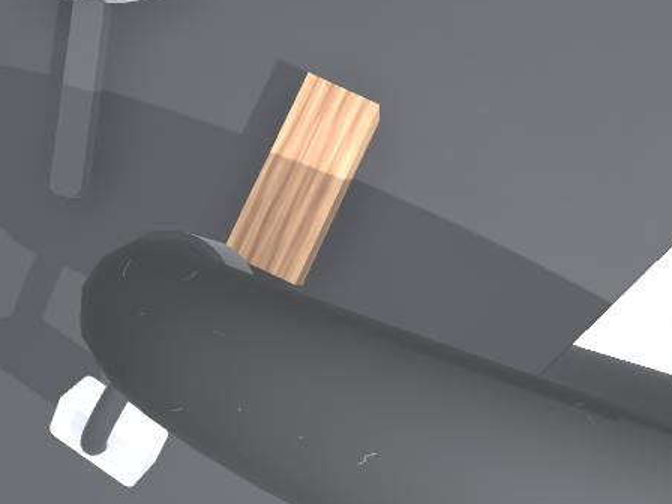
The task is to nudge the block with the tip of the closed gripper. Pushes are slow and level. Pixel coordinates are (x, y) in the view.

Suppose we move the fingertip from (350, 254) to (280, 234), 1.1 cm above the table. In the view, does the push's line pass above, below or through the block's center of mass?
Below it

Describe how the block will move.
It slides, and turns clockwise by about 35° (seen from above).
